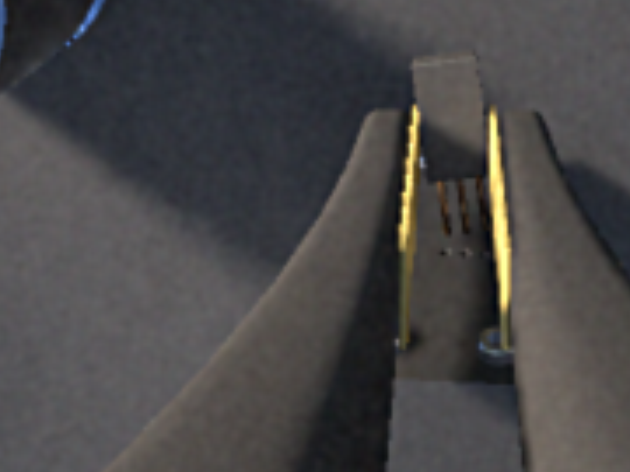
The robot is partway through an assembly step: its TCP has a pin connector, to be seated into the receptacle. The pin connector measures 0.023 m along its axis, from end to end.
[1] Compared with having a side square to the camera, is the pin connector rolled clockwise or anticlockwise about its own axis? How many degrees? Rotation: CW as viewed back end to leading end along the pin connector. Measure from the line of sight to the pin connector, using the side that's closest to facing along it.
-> Can't tell exactly from this view: probably between 10.0 degrees clockwise and 23.0 degrees anticlockwise. I'd look again from closer, or from another side.
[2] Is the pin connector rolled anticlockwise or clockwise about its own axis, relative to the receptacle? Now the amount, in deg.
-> Unclear from this view: somewhere between 11.0 degrees clockwise and 21.0 degrees anticlockwise. I'd look again from closer, or from another side.
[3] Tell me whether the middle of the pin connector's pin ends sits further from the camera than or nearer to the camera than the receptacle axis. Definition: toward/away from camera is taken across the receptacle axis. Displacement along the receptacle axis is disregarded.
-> further
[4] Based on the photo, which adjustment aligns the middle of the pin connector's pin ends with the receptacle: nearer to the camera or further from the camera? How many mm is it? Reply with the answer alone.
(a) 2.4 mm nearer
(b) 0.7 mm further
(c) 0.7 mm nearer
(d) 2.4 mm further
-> a
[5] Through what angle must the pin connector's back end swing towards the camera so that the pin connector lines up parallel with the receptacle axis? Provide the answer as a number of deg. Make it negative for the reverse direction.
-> +3.8
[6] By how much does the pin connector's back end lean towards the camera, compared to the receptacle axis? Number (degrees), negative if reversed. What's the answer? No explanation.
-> -3.8
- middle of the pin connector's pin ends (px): (466, 232)
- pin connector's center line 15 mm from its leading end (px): (452, 119)
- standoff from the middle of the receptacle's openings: 1.6 mm
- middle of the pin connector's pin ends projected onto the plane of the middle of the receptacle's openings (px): (466, 243)
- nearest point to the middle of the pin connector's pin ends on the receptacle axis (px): (465, 241)
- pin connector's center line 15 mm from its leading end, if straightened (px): (466, 121)
